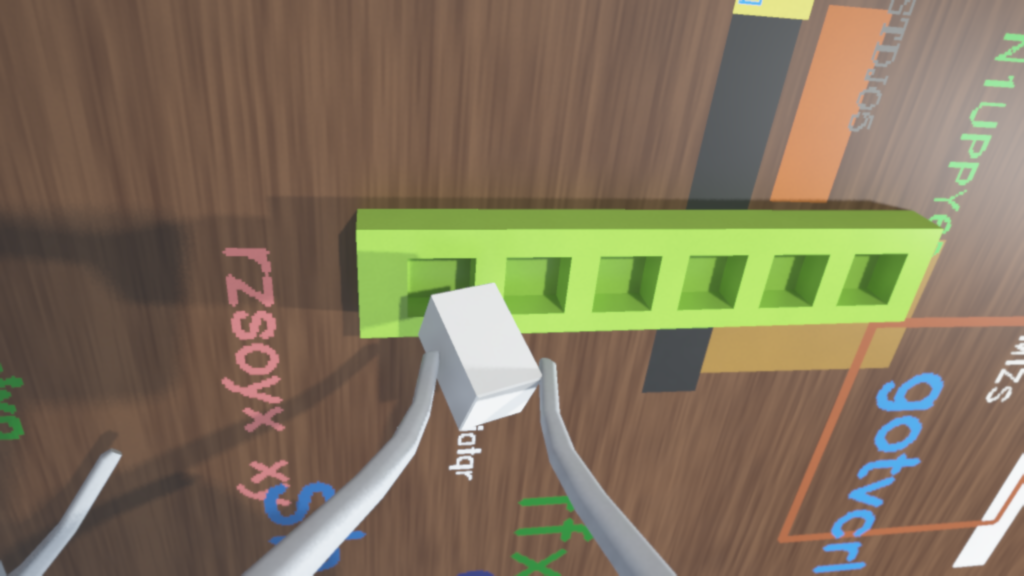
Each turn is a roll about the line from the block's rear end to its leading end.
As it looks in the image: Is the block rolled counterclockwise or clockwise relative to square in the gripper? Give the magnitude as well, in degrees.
Clockwise, 15°
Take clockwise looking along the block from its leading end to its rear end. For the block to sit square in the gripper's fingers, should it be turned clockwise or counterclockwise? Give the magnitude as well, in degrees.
Clockwise, 15°
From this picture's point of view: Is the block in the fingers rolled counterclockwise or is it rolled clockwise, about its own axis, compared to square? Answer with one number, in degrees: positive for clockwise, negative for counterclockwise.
15
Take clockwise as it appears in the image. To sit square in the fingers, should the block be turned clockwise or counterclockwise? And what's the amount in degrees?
Counterclockwise, 15°
